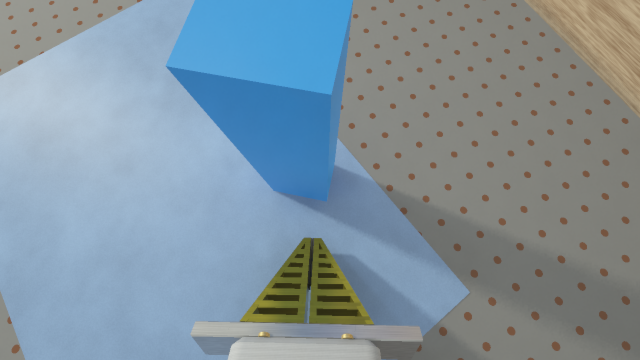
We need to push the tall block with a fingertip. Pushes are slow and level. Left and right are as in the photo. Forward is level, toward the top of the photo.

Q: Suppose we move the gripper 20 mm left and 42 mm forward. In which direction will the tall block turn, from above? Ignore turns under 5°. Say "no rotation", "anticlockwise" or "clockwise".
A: clockwise

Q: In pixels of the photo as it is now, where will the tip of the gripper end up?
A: (283, 176)

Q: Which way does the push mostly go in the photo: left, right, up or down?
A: up

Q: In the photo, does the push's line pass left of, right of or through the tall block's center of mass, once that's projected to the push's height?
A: Left of it
